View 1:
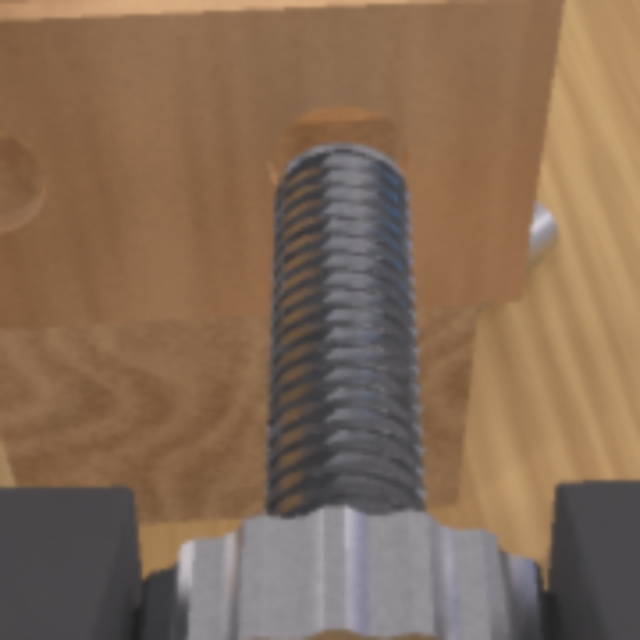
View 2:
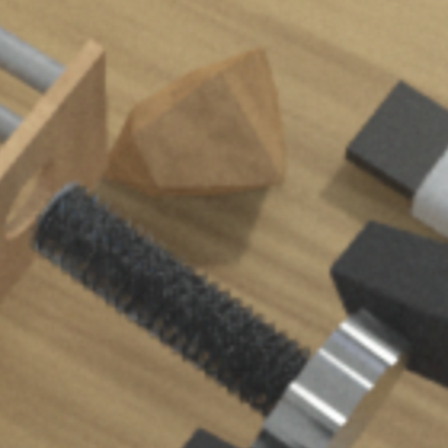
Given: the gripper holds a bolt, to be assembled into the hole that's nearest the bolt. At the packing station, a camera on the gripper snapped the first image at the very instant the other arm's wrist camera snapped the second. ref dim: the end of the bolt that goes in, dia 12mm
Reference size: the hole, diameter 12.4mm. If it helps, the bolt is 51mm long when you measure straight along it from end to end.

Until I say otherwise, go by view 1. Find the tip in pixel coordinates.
[341, 191]

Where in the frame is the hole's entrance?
[338, 163]

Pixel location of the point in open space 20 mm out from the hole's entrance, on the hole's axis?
[354, 327]

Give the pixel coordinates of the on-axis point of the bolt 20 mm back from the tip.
[343, 366]

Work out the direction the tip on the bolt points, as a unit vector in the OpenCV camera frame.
[-0.01, -0.82, 0.58]

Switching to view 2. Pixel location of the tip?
[52, 214]

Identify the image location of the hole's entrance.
[31, 200]

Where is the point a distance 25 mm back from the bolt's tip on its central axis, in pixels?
[195, 317]

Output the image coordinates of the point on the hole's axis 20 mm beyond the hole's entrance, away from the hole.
[148, 275]

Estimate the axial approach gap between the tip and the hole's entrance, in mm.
3.7

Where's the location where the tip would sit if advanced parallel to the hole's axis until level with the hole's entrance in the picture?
[31, 200]

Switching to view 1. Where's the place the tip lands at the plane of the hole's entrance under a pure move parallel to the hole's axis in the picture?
[338, 163]

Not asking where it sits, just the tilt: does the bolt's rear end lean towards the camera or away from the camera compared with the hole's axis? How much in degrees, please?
1 deg away

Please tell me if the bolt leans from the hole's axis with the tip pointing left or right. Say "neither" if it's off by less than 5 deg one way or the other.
neither

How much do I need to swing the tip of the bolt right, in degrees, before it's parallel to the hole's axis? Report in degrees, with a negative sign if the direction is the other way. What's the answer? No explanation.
-3
